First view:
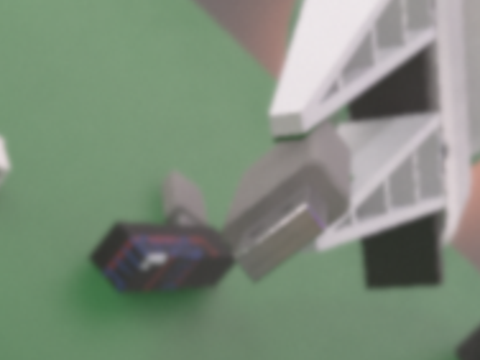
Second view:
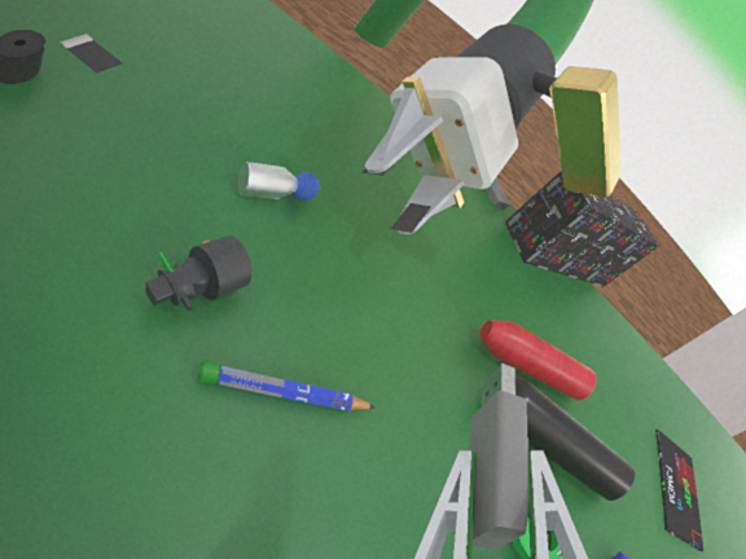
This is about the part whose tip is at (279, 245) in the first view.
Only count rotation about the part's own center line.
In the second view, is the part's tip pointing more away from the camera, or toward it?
Away
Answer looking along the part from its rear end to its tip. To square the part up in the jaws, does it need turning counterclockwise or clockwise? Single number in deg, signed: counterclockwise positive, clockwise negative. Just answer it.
+30
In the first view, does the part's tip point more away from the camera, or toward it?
Toward
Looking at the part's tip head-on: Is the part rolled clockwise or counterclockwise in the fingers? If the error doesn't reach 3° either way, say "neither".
Counterclockwise
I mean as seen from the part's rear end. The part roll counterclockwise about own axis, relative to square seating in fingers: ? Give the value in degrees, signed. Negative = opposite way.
-30
